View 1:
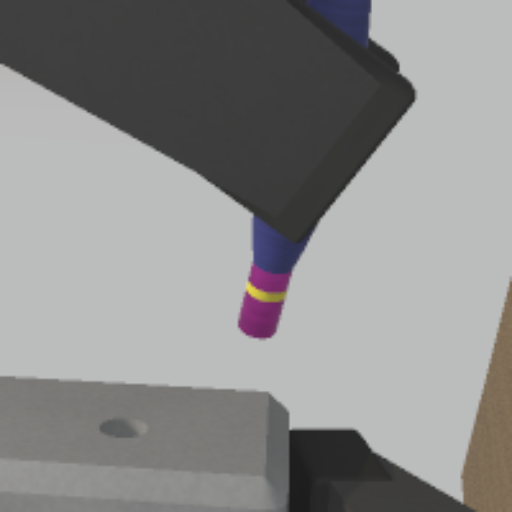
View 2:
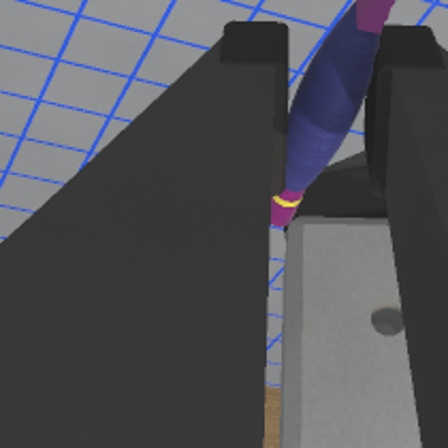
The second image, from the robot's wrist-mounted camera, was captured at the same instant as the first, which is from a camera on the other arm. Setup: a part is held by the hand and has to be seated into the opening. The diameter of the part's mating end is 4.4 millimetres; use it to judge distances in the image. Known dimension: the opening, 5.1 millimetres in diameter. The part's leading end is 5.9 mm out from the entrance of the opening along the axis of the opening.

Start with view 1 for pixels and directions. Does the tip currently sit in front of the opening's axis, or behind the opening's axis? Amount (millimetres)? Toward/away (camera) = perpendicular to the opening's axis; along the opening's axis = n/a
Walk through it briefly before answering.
View 1: tip at (256, 328), opening at (123, 427)
View 2: tip at (277, 214), opening at (388, 319)
Let g be the gap along the axis, d the offset away from view 1's camera, and s the offset to the right in view 1
s ≈ 13.9 mm
In view 1 it looks 11.4 mm out along the axis: 0.92 g + 0.4 d - 0.02 s = 11.4
In view 2 it looks -19.7 mm across the axis (right is positive): -0.93 d - 0.36 s = -19.7
Solving: g = 5.8 mm, d = 15.8 mm
Answer: 15.8 mm behind

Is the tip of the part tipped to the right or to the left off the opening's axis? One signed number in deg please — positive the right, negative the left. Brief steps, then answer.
Tip at (256, 328)
30 mm back along its center line: (320, 79)
If it were straight, that would be at (270, 56)
The difference has a component of 46.4 px to the right
At about 9.9 px/mm, that's 46.4 / 9.9 = 4.7 mm
Its back end leans asin(4.7 / 30) = 9° that way, so its tip points to the left
Answer: -9

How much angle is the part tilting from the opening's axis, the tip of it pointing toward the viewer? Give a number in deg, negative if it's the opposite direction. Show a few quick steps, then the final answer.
If it were straight, the part would be seen about 71° from end-on
It's seen about 58° from end-on
Its back end leans 71 - 58 = 13° toward the viewer, so its tip points away from the viewer
Answer: -13

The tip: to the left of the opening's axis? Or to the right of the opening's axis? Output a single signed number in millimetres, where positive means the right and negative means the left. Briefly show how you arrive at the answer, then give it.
Tip at (256, 328), opening at (123, 427)
Gap along the axis ≈ 5.9 mm
Pushed straight in, it lands at (254, 377)
Its miss has a component of 128.9 px to the right
Scale that way ≈ 9.27 px/mm
Offset = 128.9 / 9.27 = 13.9 mm
Answer: 13.9

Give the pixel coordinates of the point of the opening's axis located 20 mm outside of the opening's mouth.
(126, 240)

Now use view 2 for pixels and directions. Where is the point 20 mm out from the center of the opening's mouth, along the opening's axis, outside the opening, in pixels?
(405, 258)

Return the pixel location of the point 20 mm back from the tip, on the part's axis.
(316, 127)

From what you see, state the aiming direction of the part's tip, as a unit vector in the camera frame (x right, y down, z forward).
[-0.30, 0.74, 0.61]

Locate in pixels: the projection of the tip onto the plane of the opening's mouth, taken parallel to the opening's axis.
(276, 233)

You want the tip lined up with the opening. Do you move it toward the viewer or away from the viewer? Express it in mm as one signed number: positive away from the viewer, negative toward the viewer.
-10.0

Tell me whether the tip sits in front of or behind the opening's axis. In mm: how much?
10.0 mm behind
